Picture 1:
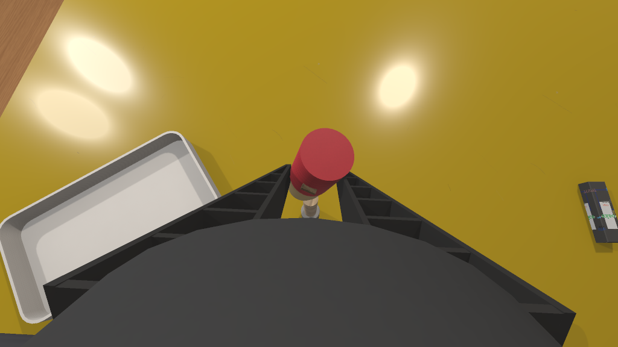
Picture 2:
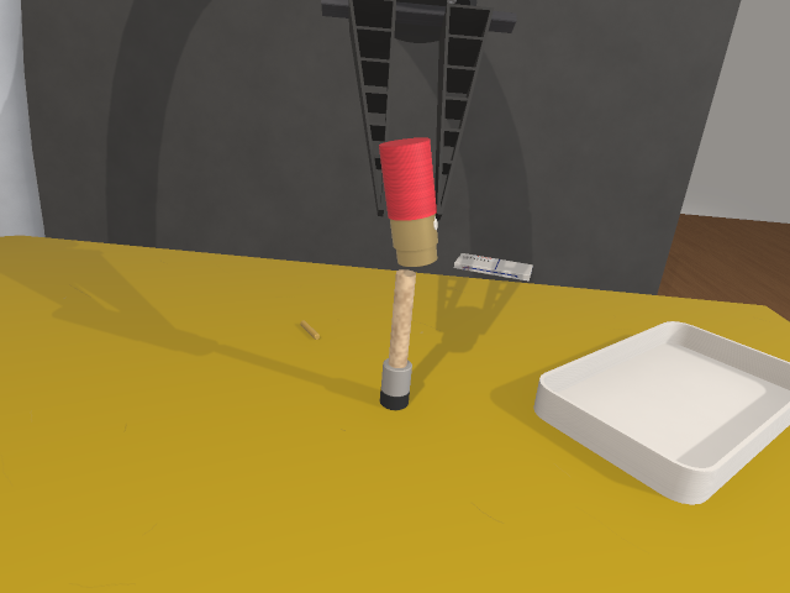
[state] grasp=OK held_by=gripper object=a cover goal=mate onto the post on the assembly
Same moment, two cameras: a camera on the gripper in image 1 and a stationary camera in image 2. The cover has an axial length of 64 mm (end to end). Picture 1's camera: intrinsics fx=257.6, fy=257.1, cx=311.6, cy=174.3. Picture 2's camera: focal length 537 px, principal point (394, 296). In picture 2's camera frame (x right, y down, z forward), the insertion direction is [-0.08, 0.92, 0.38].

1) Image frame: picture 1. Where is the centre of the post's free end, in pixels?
(310, 198)
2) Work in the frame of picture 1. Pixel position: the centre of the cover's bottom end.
(303, 185)
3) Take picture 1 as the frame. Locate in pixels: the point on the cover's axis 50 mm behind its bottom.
(320, 163)
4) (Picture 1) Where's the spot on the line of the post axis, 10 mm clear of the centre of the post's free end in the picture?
(310, 195)
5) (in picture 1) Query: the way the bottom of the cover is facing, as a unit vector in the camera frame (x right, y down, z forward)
[-0.21, 0.27, 0.94]
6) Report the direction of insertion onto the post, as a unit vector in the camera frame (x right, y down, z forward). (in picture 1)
[-0.01, 0.29, 0.96]
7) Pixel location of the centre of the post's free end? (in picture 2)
(406, 273)
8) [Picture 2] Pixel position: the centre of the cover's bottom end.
(417, 260)
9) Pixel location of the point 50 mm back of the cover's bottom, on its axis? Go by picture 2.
(407, 169)
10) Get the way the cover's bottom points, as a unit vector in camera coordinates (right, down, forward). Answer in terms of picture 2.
[0.12, 0.92, 0.38]
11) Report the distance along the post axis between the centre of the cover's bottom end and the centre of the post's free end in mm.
10.6 mm
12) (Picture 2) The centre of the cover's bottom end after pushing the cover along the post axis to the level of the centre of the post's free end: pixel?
(415, 278)
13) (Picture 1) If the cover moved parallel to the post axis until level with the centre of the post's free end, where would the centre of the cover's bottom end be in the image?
(304, 188)
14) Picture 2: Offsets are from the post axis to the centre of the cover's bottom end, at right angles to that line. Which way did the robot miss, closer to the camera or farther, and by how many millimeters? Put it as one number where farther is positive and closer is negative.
-6.6 mm
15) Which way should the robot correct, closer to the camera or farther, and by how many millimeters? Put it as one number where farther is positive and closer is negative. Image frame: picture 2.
+6.6 mm
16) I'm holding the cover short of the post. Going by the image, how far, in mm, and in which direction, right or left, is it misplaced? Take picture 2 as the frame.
5.8 mm, right
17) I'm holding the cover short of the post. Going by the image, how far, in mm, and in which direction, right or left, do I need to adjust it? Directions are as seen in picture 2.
5.8 mm, left
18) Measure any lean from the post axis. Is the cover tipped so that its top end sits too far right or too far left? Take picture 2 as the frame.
left
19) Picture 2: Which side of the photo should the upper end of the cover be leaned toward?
The right.
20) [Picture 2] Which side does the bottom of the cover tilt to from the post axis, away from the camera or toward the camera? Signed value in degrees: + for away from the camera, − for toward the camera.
+1
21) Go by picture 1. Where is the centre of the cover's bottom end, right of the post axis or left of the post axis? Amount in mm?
Left, 4.8 mm
